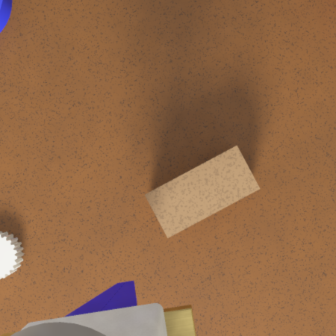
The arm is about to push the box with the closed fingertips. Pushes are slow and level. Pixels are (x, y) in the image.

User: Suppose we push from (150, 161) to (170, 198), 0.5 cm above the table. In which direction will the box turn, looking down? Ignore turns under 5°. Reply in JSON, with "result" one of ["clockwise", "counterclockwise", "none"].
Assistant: {"result": "counterclockwise"}
